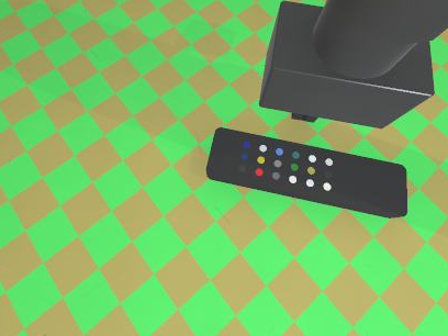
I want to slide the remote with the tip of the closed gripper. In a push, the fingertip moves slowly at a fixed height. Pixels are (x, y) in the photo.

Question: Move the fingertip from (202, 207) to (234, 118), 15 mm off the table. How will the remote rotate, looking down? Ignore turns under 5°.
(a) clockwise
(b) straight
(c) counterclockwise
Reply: a
